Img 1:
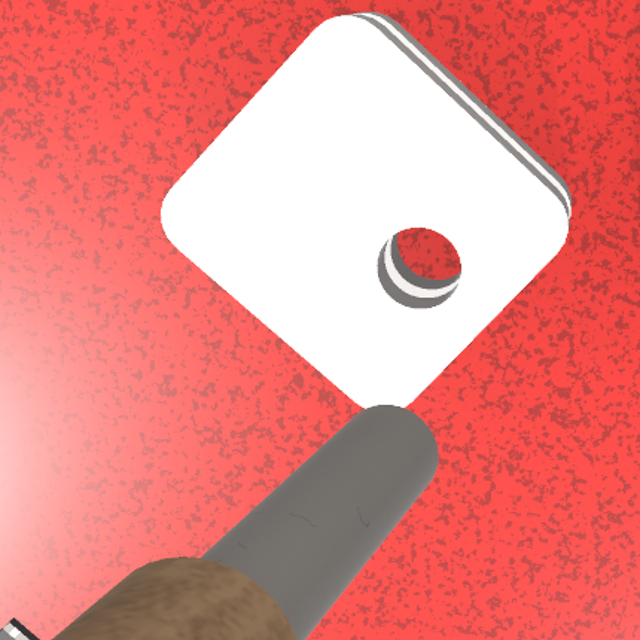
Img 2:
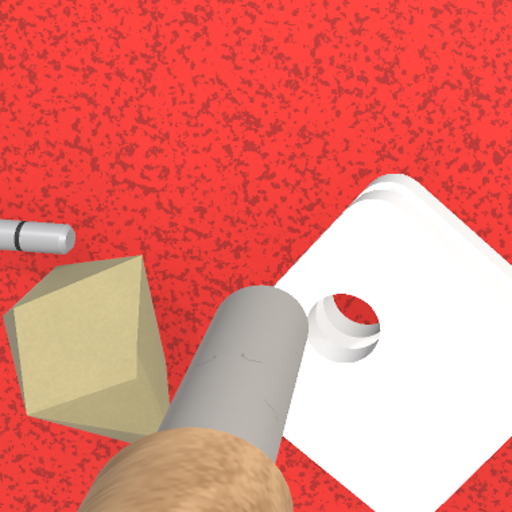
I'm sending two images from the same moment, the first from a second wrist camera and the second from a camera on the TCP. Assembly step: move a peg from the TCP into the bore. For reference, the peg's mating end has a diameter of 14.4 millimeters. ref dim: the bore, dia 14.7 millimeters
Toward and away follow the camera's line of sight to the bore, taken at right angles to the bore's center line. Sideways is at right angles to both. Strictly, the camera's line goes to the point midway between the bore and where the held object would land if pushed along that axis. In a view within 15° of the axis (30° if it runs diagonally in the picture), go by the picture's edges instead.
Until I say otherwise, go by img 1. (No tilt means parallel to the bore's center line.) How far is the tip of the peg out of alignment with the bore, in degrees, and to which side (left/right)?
8.7 degrees, right

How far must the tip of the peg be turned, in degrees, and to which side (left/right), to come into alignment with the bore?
8.7 degrees, left

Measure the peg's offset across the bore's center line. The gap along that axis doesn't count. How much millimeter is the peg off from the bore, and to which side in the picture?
9.6 mm to the right

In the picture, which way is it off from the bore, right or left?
right

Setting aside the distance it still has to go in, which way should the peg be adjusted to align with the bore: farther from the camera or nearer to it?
Nearer

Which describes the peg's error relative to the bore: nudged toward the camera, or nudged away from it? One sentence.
It's nudged away from the camera.
